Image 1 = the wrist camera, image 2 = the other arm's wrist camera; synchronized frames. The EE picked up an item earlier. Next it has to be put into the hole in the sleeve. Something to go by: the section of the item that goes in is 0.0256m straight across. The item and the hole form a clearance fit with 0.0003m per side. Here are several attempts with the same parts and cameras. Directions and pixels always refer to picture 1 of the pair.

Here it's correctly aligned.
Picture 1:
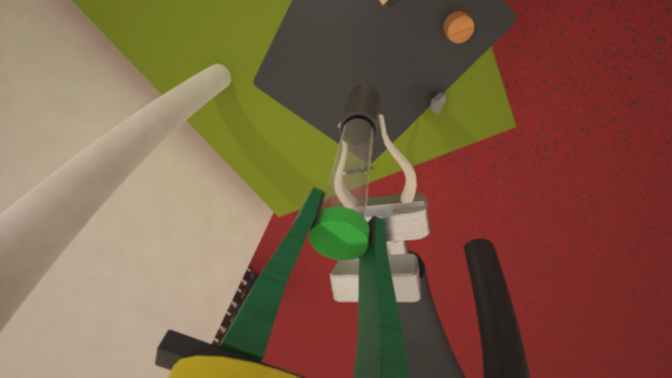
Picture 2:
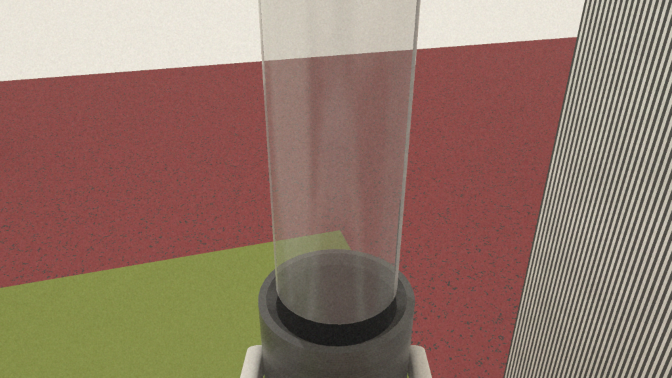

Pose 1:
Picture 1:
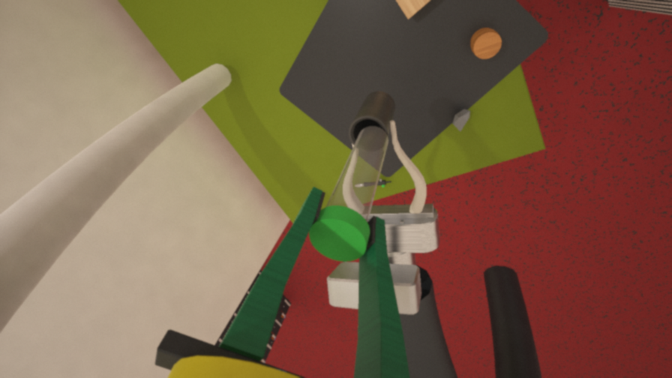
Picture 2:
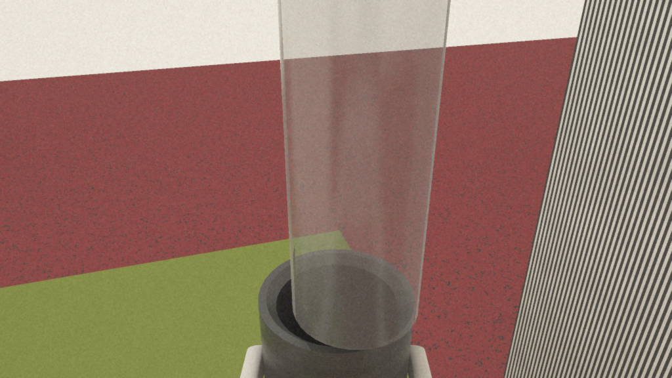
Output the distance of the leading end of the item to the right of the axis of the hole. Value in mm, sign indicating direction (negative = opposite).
5.7
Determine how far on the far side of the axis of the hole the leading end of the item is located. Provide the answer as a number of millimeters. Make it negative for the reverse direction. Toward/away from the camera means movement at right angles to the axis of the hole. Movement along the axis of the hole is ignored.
2.4
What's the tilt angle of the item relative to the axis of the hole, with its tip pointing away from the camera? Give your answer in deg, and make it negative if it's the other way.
0
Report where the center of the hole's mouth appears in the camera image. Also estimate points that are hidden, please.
x=367, y=134

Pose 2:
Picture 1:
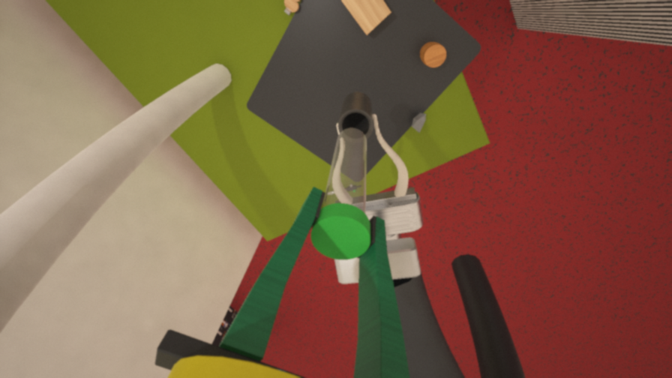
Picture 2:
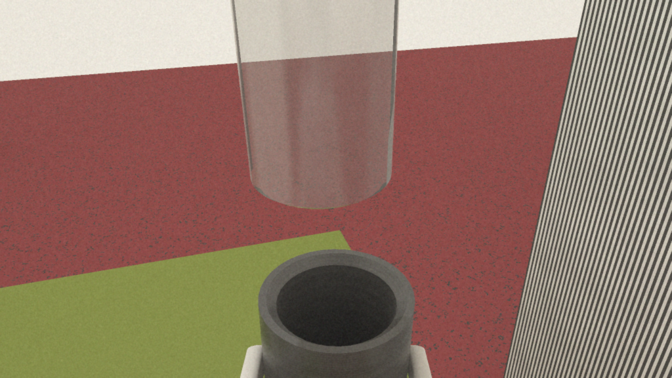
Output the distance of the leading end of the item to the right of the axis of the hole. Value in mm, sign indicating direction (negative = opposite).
-2.3
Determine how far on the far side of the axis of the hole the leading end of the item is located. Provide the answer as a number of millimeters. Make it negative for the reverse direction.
2.9
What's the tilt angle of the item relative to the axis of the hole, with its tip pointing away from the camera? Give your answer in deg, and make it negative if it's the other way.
-2
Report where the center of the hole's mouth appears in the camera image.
x=355, y=126

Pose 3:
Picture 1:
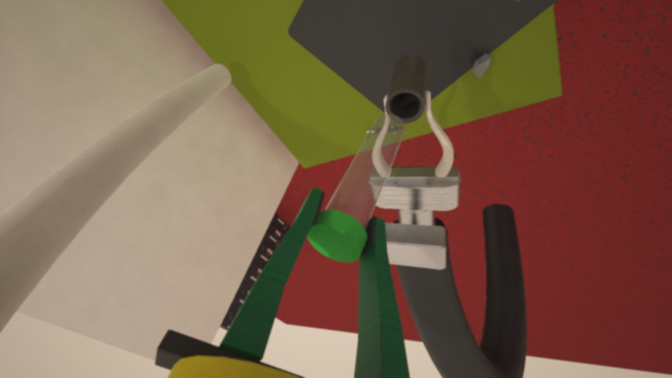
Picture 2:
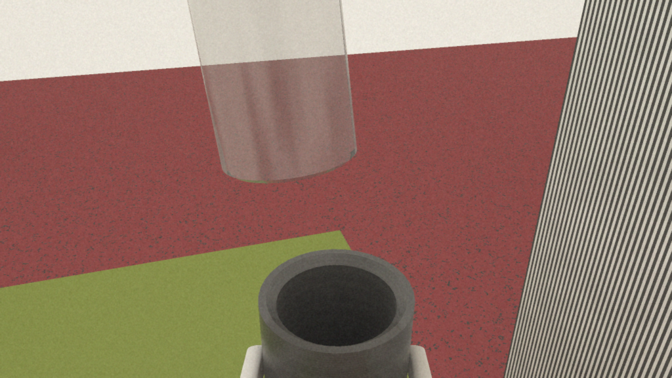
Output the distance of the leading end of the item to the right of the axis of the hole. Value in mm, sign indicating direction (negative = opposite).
-9.2
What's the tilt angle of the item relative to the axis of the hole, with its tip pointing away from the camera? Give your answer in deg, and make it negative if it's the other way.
5
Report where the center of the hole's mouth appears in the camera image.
x=404, y=107

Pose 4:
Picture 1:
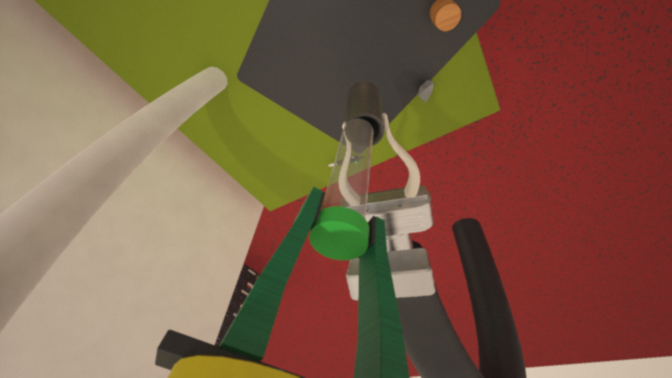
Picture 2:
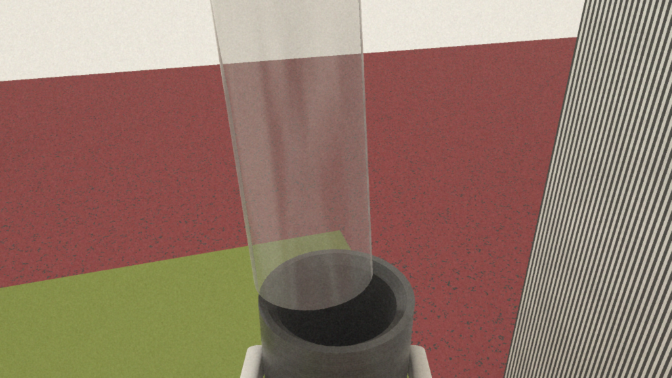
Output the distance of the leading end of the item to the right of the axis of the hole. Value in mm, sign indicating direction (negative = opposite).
-5.3
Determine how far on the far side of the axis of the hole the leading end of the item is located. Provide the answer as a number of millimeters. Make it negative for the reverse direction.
-1.4
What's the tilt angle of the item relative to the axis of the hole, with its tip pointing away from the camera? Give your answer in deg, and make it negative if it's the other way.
4
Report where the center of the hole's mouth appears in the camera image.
x=364, y=131

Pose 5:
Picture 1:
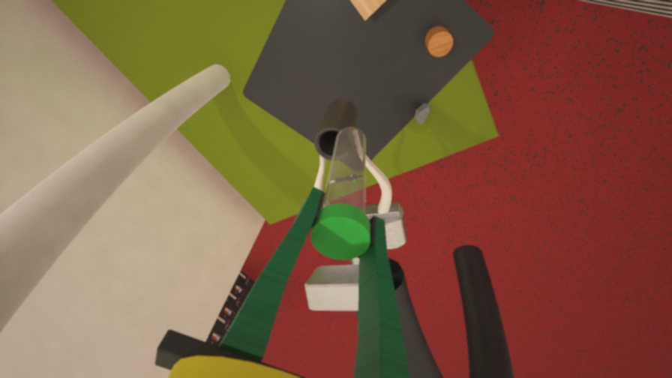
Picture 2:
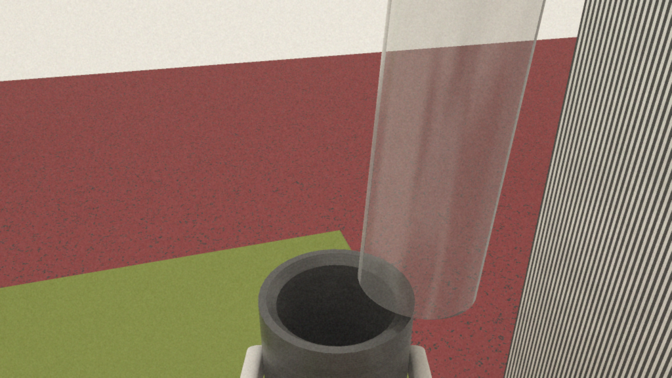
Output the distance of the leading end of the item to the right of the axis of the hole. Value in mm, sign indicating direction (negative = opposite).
14.4
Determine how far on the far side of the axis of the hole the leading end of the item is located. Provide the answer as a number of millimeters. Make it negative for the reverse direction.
-9.9
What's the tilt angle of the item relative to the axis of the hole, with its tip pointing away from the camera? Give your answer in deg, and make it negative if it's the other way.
4
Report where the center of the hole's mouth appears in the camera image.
x=332, y=145
